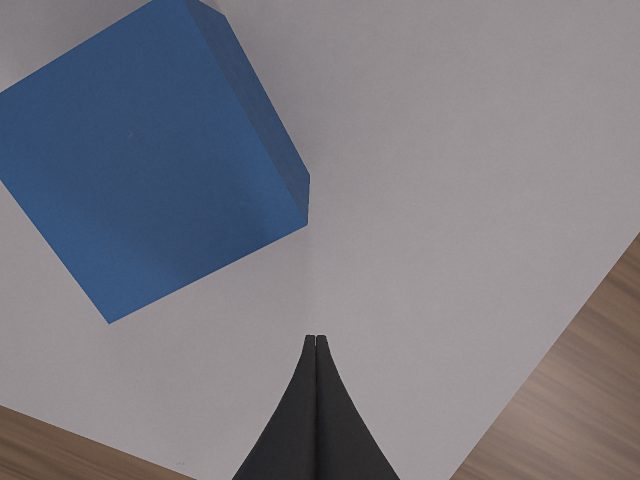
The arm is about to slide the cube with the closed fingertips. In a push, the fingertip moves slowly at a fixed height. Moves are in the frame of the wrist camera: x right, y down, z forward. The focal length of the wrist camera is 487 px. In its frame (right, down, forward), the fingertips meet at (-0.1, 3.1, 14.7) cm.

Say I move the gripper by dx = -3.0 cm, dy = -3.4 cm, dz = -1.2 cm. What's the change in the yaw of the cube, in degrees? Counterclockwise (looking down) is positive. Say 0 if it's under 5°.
0

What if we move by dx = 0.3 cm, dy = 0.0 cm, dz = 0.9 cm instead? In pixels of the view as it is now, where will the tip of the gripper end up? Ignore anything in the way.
(326, 338)

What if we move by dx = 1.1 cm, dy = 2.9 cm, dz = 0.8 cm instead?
(349, 429)
